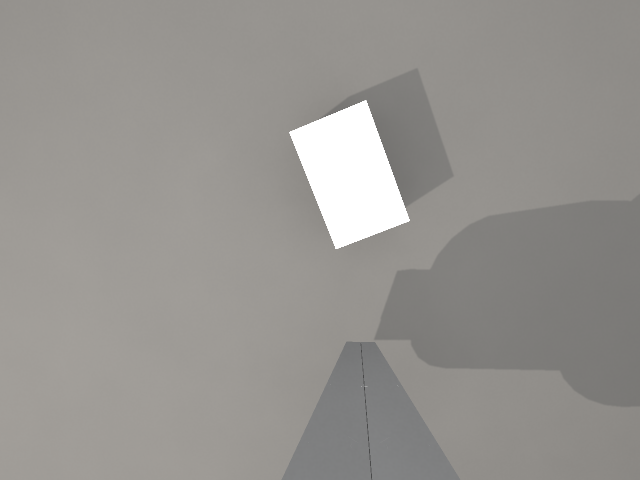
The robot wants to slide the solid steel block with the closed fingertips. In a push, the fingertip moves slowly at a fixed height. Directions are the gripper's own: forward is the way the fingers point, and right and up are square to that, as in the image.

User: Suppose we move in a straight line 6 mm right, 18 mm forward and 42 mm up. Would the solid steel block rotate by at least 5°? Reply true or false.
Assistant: true

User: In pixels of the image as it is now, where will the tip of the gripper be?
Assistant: (385, 211)

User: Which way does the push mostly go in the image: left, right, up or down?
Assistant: up

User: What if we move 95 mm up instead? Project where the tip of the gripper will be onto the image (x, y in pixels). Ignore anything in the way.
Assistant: (387, 1)
